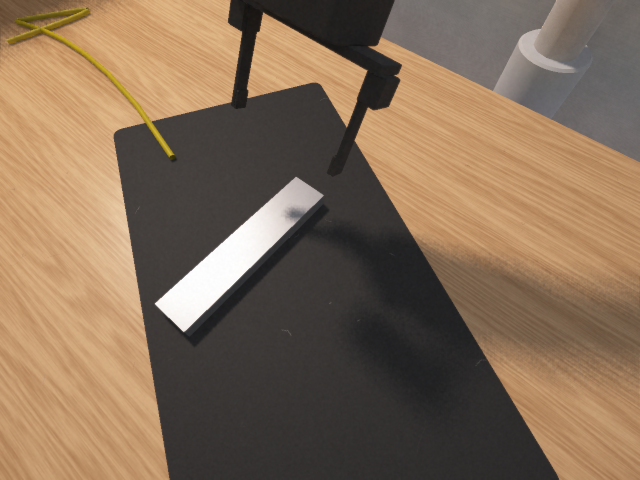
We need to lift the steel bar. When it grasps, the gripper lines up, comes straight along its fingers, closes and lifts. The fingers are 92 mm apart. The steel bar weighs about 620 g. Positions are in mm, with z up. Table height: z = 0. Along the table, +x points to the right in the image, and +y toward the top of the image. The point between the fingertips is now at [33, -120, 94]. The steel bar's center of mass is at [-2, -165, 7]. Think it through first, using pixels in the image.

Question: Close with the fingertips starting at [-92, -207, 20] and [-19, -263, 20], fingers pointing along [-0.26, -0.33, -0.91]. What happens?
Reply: Open fingertips: [124, 285] and [206, 360]
Their height above the table: 20 mm
Way in: clear.
Between the pads: nothing. They close 10 mm to the side of it.
Answer: The fingers miss it, and close on air.
